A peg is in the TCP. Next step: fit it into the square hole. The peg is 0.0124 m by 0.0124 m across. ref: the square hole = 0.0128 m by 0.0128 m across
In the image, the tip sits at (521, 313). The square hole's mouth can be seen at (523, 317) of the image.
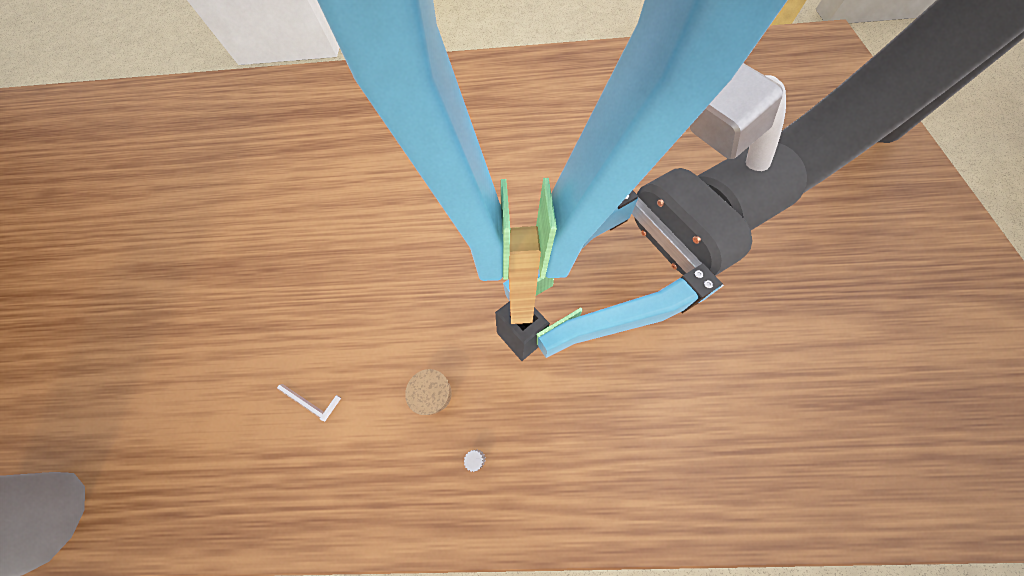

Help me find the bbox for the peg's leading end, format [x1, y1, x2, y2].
[511, 304, 531, 323]

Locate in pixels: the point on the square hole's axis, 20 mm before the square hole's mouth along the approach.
(525, 303)

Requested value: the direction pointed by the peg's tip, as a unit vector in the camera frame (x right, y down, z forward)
[0.02, 0.44, 0.90]

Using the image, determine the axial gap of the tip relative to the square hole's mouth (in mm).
7.8 mm

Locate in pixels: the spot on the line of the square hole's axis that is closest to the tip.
(524, 312)

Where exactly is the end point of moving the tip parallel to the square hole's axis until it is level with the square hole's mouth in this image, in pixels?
(520, 318)

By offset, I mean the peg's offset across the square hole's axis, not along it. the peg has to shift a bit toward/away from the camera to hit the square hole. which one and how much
away, 1.3 mm

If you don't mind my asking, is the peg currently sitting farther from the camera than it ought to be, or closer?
closer

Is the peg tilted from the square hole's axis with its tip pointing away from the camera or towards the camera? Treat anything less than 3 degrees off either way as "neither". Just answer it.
neither

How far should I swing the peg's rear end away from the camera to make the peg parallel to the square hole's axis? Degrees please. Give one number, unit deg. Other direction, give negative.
1

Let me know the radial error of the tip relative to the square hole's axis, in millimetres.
2.3 mm
